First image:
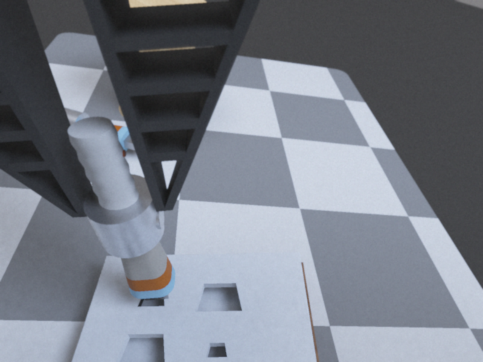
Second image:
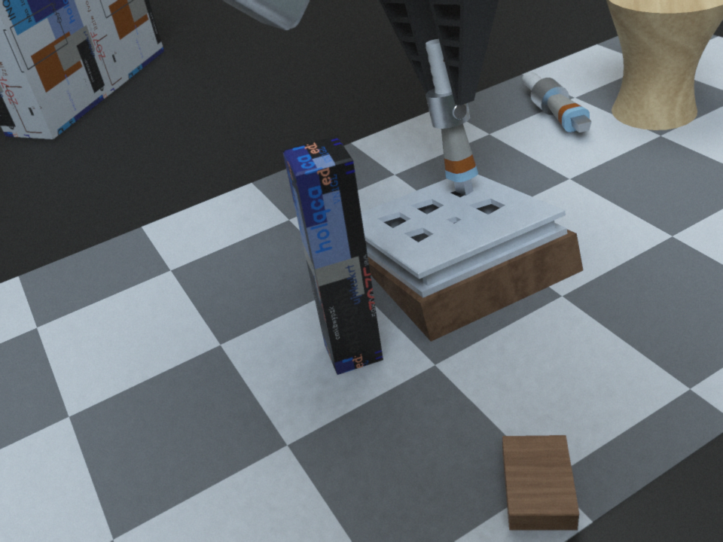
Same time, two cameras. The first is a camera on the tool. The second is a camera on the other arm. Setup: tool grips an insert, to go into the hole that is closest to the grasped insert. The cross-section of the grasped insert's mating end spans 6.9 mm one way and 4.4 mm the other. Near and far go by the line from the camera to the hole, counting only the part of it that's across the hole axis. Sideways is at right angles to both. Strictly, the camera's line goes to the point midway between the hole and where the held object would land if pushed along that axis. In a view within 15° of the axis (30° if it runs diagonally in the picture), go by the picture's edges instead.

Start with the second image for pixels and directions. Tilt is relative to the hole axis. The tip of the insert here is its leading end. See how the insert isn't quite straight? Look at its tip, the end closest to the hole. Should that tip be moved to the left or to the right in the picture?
Left
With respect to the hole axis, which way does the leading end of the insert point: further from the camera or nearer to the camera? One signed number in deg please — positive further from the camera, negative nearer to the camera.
+1
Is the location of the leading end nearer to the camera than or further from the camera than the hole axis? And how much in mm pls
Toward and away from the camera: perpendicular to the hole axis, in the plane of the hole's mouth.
nearer, 1 mm
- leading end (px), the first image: (158, 293)
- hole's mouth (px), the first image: (152, 298)
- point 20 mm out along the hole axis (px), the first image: (136, 258)
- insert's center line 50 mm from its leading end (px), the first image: (107, 170)
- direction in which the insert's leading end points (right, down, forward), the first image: [0.04, 0.71, 0.70]
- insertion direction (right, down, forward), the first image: [0.04, 0.74, 0.68]
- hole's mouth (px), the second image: (460, 192)
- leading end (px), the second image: (465, 191)
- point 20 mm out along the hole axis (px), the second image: (452, 145)
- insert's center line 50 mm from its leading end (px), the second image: (440, 69)
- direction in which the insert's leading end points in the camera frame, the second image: [0.25, 0.85, 0.47]
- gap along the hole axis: 0 mm
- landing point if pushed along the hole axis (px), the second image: (465, 192)
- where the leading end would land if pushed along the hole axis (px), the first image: (158, 293)
